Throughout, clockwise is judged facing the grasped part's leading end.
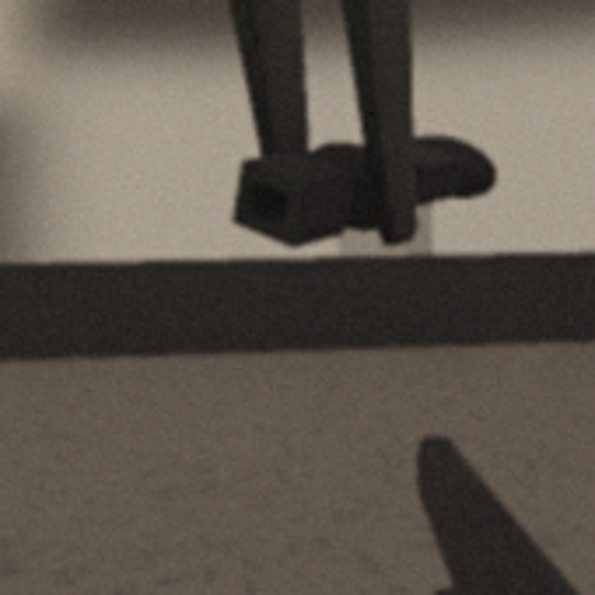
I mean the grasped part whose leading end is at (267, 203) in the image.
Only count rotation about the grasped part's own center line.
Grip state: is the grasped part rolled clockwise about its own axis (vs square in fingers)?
Yes

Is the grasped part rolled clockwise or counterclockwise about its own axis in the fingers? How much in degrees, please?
20° clockwise
